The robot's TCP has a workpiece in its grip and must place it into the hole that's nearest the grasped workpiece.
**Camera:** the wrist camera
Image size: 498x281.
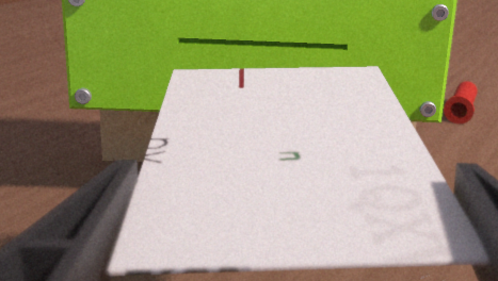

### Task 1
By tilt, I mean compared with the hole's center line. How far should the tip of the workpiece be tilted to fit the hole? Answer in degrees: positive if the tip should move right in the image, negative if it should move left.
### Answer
+3°
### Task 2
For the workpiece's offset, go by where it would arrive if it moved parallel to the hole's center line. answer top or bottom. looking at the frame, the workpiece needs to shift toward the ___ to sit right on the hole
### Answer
bottom
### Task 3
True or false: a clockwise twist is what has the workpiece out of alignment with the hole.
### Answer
False
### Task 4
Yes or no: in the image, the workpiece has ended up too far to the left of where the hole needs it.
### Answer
No
